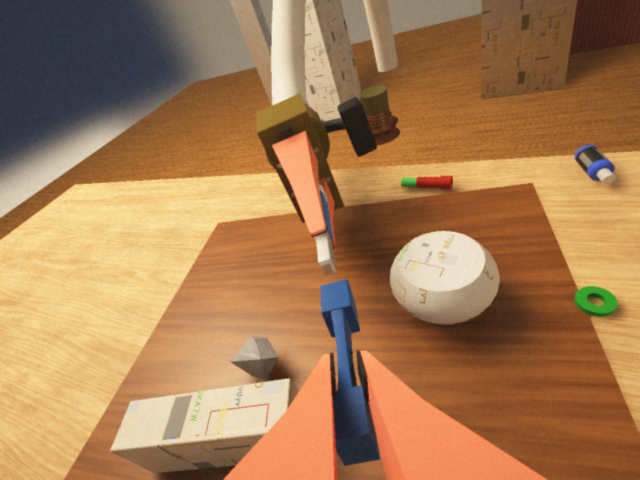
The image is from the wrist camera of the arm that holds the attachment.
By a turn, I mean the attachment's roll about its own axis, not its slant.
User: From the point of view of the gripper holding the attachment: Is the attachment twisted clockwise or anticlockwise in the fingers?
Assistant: anticlockwise
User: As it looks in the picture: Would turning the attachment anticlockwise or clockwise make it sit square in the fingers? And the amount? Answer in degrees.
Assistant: clockwise, 12°
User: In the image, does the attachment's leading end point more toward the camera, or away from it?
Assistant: away
